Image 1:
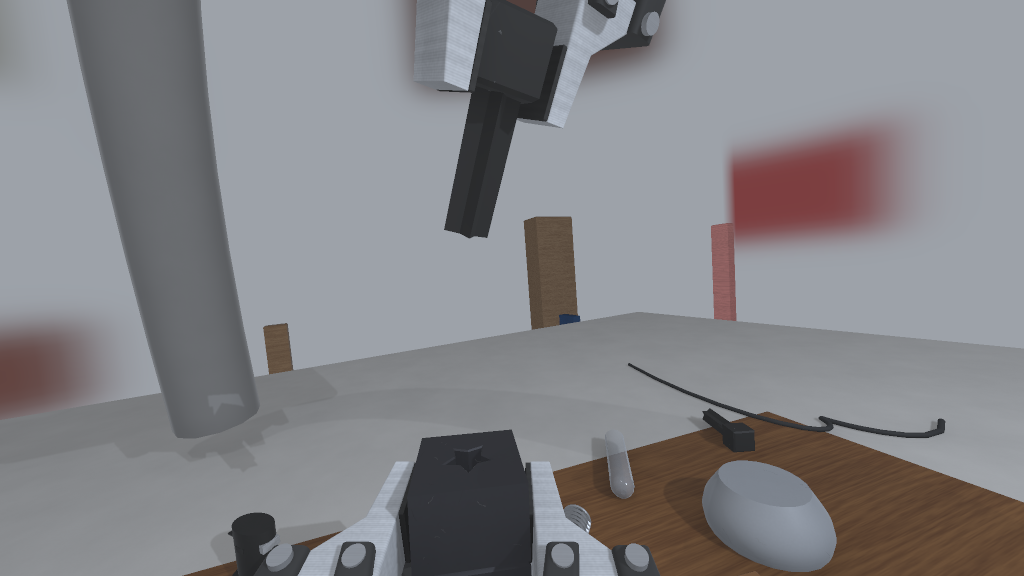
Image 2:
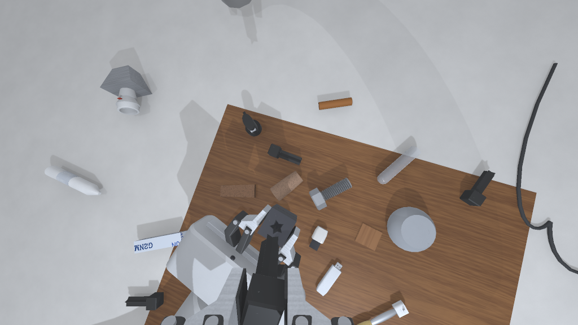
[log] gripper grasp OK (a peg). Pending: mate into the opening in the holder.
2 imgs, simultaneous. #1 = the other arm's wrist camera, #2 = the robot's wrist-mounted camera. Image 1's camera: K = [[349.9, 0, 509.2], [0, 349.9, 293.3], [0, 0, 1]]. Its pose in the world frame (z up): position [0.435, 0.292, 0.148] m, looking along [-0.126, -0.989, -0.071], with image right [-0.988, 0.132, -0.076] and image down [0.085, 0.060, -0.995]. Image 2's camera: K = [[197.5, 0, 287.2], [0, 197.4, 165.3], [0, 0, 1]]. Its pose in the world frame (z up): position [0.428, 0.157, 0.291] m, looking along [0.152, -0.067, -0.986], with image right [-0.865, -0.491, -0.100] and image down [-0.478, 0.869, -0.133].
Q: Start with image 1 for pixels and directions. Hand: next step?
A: Tilt the peg's back end 15° to the left and 20° further from the camera, pivoting on its tip. Twist it 13° clockwise, as seen from its back end. Move the peg 1.8 mm to the left and 3.7 mm nearer to the camera. Then guide it straight in.
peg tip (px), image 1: (464, 232)
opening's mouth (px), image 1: (468, 457)
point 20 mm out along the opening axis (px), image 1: (464, 384)
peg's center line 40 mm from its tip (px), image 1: (502, 62)
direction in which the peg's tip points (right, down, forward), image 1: [-0.26, 0.90, 0.35]
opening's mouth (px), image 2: (276, 227)
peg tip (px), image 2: (271, 241)
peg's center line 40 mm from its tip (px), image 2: (263, 299)
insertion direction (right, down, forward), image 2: [0.06, 0.12, 0.99]
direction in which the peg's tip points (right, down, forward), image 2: [0.00, -0.30, 0.95]
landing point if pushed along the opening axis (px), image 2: (280, 224)
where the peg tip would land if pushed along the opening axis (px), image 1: (474, 449)

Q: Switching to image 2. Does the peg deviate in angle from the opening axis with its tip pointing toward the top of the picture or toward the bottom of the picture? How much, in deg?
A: up, 24°
